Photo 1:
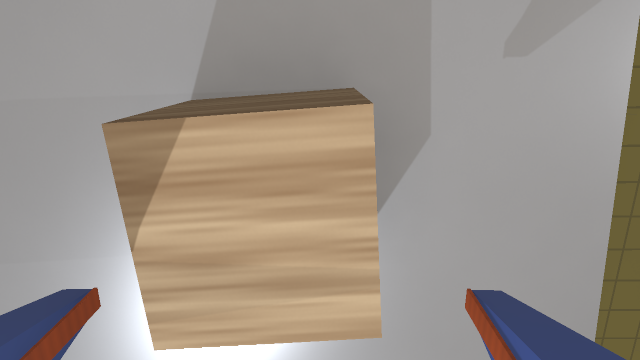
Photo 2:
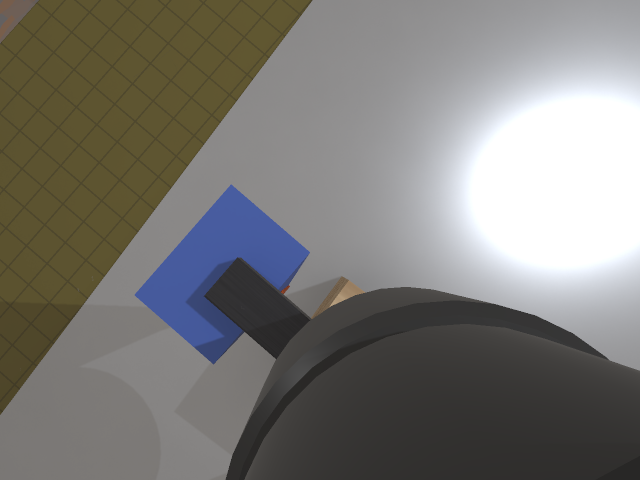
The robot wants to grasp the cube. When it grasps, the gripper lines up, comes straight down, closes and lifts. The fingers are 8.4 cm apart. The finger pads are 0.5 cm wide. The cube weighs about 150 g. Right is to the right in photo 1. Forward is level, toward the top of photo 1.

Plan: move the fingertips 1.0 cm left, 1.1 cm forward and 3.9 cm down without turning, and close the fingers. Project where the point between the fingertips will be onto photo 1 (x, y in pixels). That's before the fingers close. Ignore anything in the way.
(261, 196)

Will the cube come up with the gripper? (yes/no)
yes

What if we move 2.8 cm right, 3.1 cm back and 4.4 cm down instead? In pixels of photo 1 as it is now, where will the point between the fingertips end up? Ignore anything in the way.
(374, 303)

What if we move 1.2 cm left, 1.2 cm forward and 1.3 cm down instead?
(238, 227)
